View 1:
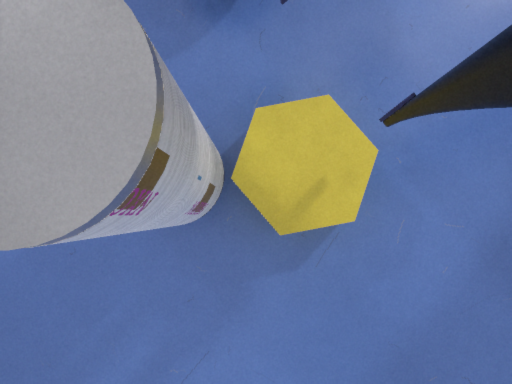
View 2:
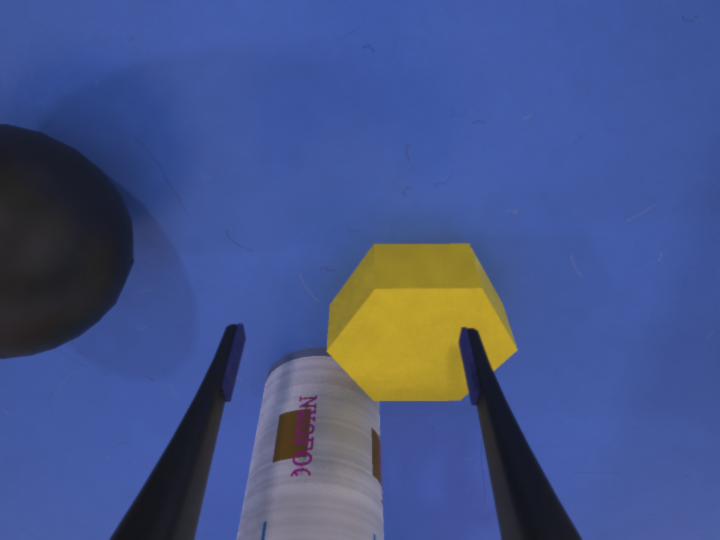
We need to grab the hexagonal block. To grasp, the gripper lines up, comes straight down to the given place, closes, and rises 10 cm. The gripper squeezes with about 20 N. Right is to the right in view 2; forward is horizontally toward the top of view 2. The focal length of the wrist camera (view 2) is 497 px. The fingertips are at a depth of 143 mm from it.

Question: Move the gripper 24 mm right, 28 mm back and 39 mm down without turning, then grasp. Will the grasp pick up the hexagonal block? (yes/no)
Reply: no
